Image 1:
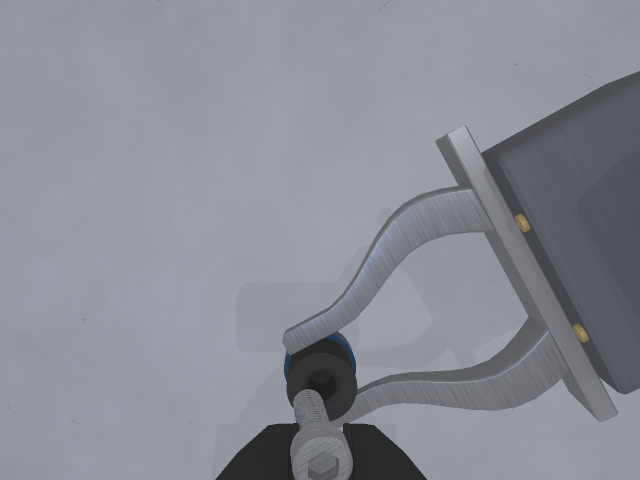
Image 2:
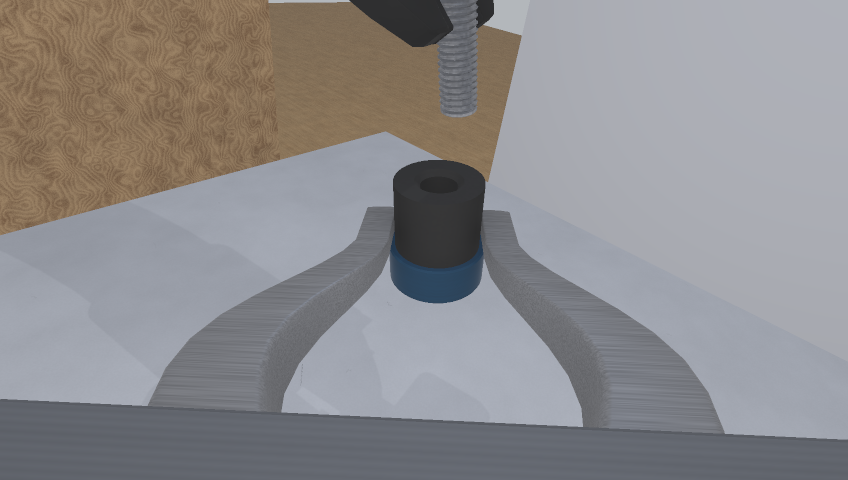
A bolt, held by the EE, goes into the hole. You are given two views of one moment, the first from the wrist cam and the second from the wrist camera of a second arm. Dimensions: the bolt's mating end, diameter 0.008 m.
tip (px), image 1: x=307, y=403
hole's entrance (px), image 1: x=322, y=387
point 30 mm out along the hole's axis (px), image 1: x=326, y=435
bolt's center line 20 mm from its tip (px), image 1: x=317, y=441
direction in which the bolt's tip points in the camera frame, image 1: [-0.13, -0.10, 0.99]
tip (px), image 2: x=458, y=110
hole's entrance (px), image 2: x=439, y=180
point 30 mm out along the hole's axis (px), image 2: x=444, y=37
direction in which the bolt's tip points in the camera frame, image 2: [0.07, 0.76, 0.64]
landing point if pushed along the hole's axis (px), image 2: x=454, y=174
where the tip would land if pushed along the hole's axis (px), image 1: x=307, y=382

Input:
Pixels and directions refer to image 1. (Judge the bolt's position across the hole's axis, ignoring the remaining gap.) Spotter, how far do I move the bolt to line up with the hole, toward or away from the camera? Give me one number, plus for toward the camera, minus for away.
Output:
-2 mm

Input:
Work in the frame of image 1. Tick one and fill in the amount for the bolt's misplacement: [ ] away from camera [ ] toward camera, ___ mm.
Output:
Toward camera, 2 mm

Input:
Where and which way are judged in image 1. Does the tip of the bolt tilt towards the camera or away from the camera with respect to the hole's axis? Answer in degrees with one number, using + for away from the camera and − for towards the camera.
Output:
-2.5

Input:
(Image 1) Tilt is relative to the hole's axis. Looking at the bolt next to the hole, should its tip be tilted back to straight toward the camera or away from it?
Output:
Its tip should be tilted back away from the camera.

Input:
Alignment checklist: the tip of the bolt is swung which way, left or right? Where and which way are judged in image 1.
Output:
left

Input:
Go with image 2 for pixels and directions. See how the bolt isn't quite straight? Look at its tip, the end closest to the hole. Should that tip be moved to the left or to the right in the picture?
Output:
Left

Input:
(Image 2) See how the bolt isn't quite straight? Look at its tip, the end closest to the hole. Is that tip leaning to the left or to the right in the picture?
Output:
Right
